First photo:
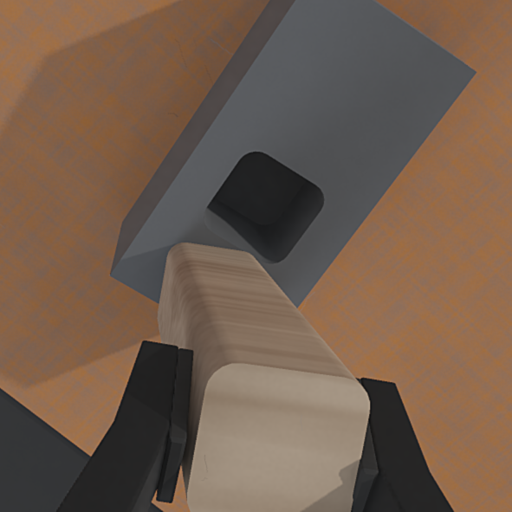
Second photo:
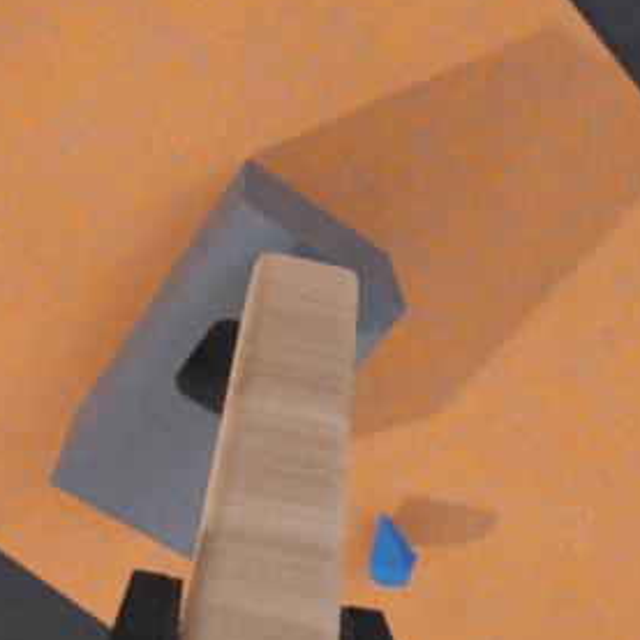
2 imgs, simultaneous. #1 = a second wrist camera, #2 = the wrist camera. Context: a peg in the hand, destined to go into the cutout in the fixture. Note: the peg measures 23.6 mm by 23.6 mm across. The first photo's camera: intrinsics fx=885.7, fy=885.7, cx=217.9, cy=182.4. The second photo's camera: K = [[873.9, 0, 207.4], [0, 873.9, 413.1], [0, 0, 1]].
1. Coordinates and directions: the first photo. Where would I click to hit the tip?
x=207, y=291
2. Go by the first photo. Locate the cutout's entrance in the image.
x=263, y=208
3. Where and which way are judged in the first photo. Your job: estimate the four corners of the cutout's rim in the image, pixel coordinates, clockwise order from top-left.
x=250, y=143, x=332, y=195, x=276, y=270, x=196, y=222
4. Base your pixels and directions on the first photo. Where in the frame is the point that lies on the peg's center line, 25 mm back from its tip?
x=218, y=315
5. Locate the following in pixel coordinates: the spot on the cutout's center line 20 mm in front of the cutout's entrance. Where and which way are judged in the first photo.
x=269, y=240
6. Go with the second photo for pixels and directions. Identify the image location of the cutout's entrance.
x=236, y=375
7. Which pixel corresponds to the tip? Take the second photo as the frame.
x=298, y=302
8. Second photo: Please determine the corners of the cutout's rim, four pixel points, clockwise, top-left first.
x=222, y=311, x=306, y=364, x=249, y=434, x=167, y=385
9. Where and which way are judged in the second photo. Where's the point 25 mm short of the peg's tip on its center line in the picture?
x=289, y=374
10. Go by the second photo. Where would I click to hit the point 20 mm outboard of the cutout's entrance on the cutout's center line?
x=233, y=416
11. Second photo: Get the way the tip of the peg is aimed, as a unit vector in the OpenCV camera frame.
[0.15, -0.70, 0.70]
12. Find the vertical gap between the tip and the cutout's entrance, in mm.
3.5
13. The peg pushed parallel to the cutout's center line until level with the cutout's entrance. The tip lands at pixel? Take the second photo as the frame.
x=298, y=296
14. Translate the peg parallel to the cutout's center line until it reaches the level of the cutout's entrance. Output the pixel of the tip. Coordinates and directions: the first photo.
x=207, y=285
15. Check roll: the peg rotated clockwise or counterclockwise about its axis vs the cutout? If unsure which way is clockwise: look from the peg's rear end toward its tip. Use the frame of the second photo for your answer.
counterclockwise
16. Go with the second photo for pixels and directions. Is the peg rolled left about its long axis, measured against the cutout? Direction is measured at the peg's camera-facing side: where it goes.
yes
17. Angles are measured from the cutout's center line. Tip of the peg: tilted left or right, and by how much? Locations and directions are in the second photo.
Right by 5.6°
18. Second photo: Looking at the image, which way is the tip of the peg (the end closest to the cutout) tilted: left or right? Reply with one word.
right
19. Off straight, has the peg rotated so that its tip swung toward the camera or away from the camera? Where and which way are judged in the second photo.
Toward the camera
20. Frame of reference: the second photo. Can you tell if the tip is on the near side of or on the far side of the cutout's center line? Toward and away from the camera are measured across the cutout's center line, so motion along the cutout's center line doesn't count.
near side
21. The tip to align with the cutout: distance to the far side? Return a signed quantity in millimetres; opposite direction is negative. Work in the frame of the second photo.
21.1
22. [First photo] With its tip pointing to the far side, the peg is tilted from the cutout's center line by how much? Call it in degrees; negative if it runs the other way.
13.5
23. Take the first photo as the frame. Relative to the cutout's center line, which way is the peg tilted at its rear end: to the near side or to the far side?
near side
